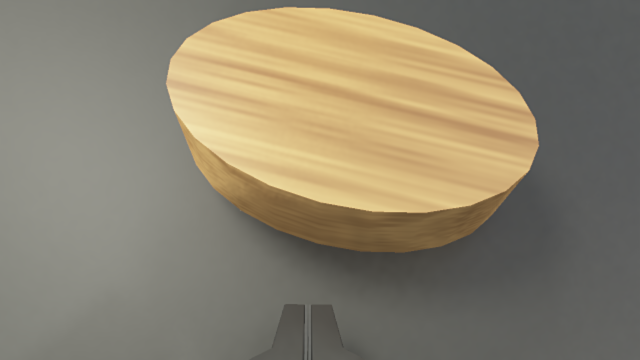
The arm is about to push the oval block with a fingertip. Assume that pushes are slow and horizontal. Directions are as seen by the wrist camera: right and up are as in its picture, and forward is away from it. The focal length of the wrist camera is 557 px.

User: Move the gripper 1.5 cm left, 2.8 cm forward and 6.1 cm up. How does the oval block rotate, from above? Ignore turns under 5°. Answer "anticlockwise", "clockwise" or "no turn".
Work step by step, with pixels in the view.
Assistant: The push goes from (307, 337) to (257, 102).
In the view, it goes mostly up.
The center of mass is at (345, 131). Projected to the push's height, it's at (344, 140).
The push's line passes left of the center of mass.
Pushing up, left of the center of mass, turns it clockwise.
Answer: clockwise

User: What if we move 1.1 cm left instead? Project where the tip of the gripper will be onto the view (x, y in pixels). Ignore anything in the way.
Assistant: (264, 337)
